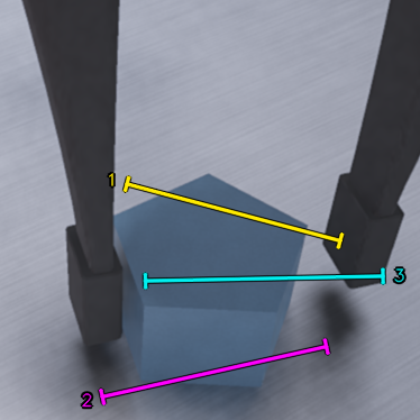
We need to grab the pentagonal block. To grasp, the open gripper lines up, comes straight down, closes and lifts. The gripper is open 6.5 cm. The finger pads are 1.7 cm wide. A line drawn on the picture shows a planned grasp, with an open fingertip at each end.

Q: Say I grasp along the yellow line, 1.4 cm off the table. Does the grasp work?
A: No
